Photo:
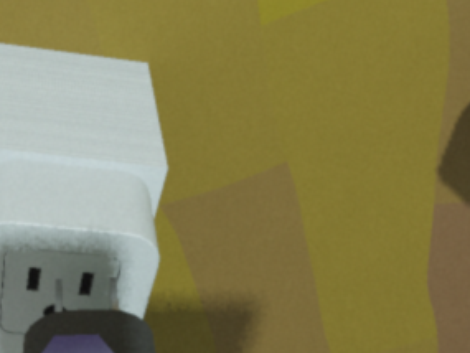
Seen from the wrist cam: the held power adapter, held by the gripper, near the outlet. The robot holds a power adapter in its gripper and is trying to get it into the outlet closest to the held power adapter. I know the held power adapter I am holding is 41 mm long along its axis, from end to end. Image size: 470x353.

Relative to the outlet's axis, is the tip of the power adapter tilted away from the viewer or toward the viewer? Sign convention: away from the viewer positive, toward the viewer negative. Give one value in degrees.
+1

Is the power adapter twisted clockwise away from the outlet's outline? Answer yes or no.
No

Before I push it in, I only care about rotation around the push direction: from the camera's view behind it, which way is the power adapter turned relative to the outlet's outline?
Counterclockwise

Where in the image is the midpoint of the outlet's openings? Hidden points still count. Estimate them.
(57, 296)

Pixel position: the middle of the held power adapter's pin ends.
(86, 301)

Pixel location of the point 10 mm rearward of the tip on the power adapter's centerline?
(87, 332)

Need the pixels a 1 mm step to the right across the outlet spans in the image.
4.1

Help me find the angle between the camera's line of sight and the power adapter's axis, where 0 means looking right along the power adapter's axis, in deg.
45°

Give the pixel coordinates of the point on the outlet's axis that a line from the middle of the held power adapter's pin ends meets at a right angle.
(57, 304)
